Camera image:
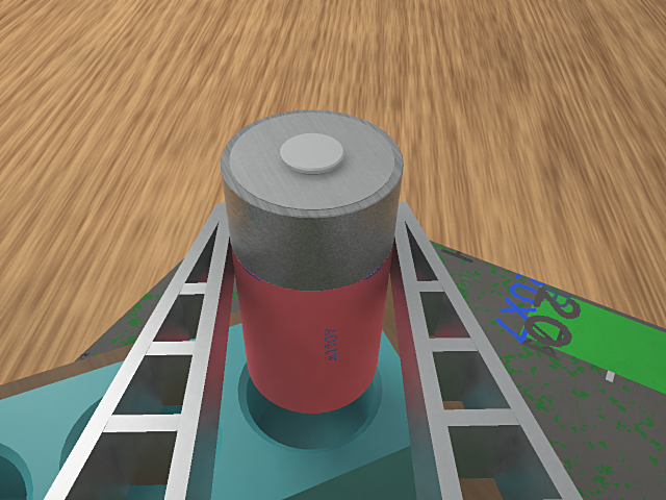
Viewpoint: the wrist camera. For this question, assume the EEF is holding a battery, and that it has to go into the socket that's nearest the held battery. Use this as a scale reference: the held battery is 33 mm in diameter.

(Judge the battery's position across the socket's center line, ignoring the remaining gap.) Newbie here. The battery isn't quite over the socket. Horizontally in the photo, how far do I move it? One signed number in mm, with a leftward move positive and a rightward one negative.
+1 mm
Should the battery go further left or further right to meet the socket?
left
